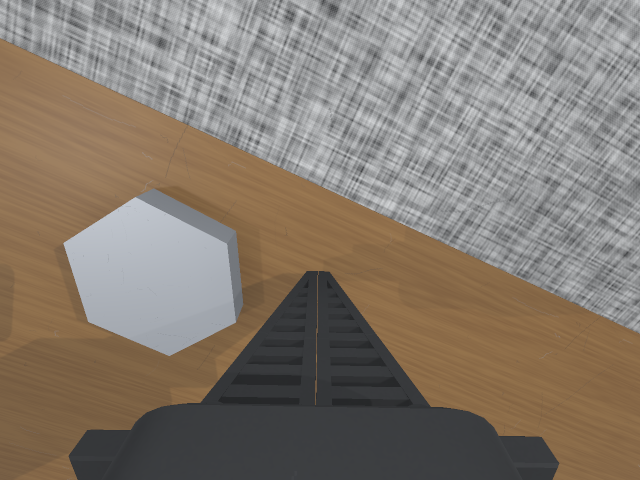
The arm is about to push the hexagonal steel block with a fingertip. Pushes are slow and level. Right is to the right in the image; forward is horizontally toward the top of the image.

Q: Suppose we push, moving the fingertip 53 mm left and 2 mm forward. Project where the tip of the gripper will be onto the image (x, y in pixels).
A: (186, 277)

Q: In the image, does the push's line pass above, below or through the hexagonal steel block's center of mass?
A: Through it

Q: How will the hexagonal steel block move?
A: It slides along with almost no turn.
